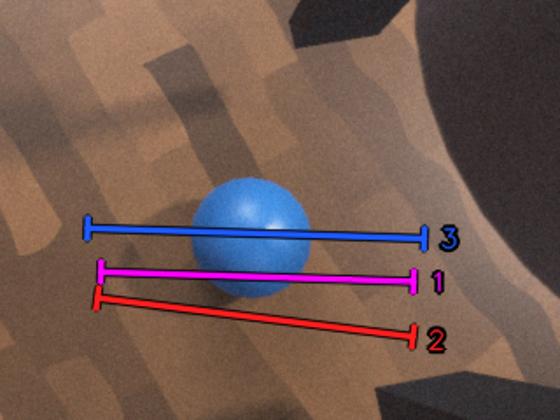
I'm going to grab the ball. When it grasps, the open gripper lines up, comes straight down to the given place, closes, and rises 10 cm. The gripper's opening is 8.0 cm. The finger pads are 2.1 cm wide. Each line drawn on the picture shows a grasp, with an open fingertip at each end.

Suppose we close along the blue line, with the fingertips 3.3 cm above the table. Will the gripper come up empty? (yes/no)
yes
